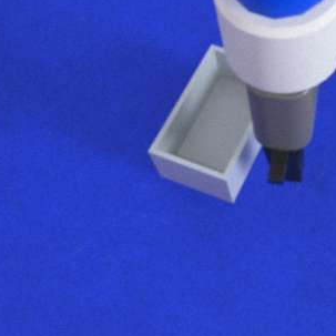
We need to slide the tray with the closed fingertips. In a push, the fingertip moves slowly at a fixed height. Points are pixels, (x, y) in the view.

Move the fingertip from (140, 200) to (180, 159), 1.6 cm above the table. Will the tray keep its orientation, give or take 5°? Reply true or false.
true
